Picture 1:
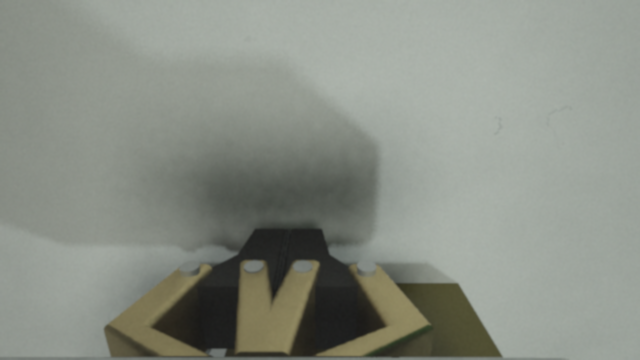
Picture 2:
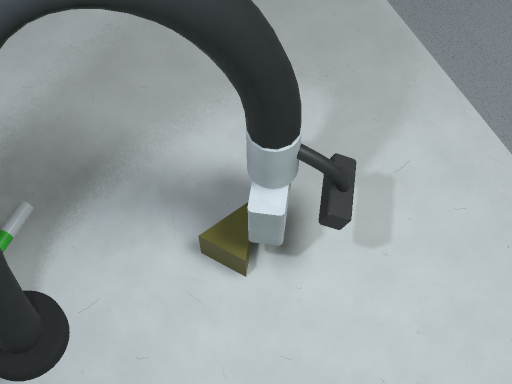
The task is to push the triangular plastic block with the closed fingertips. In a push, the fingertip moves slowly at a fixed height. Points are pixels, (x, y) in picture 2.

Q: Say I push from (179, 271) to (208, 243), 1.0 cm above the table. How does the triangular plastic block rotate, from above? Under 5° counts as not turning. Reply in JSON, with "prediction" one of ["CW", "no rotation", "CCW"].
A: {"prediction": "CW"}

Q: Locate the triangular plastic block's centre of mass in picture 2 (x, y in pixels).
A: (234, 239)
